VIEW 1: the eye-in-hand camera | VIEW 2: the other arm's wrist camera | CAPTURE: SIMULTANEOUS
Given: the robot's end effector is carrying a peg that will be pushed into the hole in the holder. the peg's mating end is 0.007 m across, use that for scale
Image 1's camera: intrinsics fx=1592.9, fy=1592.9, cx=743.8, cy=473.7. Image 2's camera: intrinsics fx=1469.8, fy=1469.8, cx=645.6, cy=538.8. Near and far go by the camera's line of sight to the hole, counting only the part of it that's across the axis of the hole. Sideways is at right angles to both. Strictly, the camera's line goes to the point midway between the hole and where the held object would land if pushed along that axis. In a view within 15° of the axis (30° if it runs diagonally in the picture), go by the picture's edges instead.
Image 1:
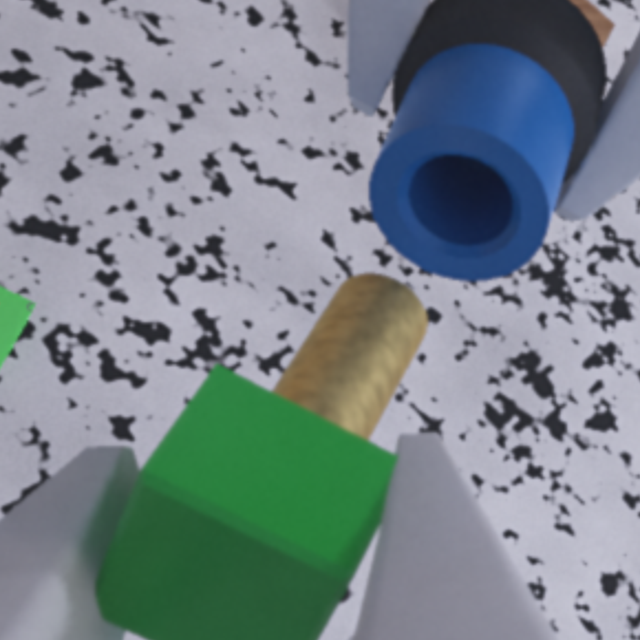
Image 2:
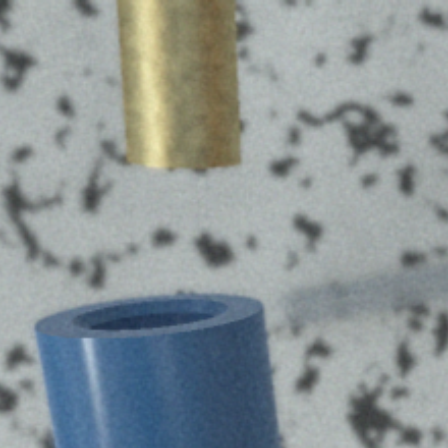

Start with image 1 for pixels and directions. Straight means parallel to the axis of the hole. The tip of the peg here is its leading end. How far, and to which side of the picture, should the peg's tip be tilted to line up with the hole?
5° to the left
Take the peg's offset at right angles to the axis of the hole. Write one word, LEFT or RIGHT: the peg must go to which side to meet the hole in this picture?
RIGHT
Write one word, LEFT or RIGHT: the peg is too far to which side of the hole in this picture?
LEFT
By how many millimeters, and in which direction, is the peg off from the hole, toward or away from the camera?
6 mm away from the camera
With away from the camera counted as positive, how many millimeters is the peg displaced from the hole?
6 mm
